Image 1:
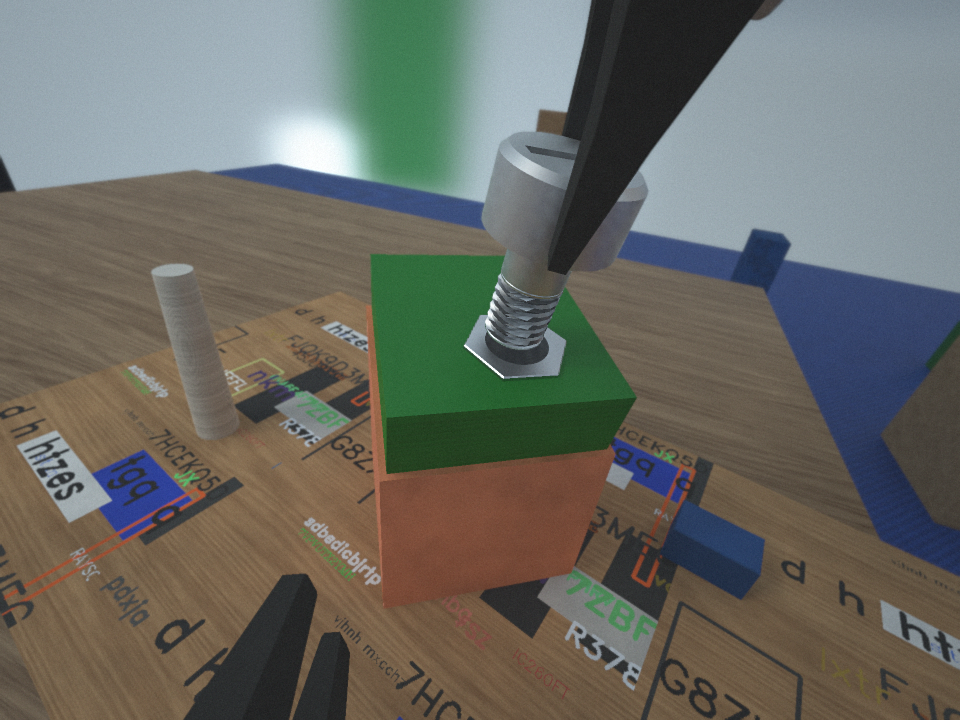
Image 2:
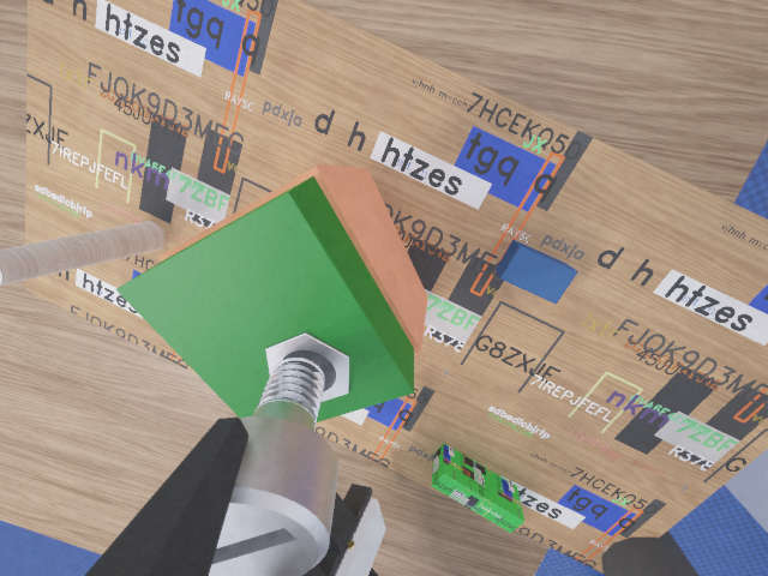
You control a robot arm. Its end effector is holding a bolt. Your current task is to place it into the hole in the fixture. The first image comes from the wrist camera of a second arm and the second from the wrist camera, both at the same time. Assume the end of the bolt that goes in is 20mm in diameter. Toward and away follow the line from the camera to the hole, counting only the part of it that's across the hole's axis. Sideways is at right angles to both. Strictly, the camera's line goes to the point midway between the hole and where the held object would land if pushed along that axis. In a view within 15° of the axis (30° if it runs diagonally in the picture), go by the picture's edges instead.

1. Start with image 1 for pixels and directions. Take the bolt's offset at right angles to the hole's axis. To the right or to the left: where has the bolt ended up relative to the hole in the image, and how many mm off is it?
To the left, 2.2 mm
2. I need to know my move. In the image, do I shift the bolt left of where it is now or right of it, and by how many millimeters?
Right of it, 2.2 mm
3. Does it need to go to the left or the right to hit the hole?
right
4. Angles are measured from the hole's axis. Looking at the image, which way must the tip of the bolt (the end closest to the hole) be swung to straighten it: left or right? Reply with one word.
right
